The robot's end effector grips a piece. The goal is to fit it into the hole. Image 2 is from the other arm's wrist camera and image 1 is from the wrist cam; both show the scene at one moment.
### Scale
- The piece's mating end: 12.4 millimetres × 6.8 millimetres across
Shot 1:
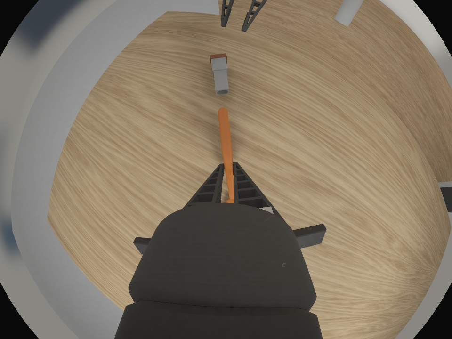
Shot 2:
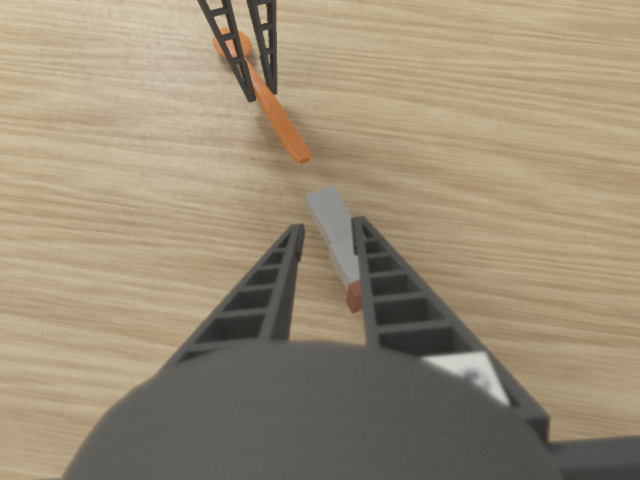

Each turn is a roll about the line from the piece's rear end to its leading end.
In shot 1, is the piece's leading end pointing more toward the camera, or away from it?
Away
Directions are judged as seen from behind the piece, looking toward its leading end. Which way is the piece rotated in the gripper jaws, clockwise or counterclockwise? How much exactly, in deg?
0 deg
